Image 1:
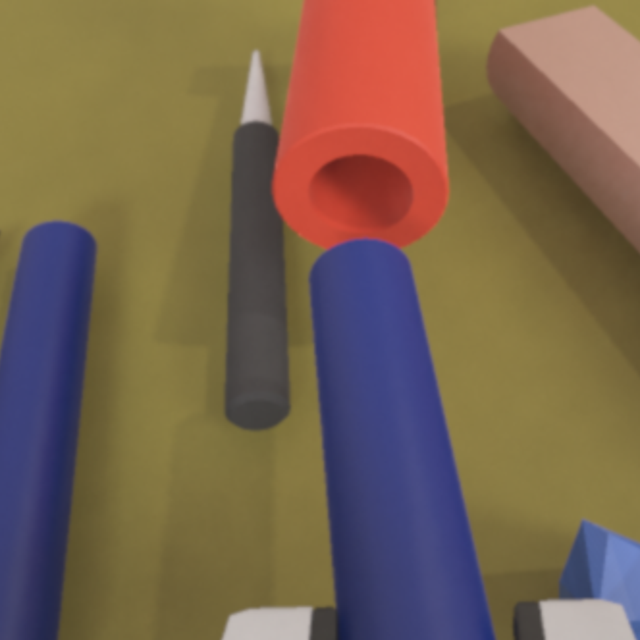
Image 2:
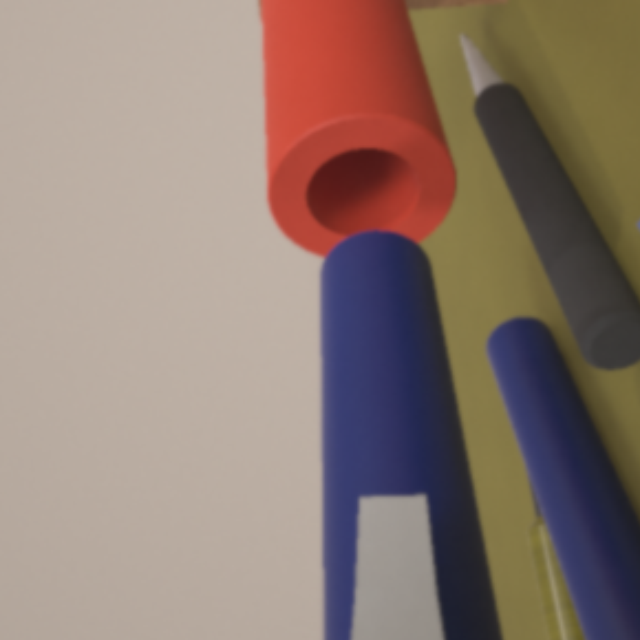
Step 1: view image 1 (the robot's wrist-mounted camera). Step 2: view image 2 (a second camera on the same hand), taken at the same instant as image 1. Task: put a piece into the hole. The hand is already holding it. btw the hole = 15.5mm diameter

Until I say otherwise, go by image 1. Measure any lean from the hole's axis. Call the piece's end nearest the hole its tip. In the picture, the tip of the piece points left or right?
left

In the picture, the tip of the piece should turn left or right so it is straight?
right

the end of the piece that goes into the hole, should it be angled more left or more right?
right

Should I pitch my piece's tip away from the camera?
No.

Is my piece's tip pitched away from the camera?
Yes.

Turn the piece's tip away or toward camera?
toward
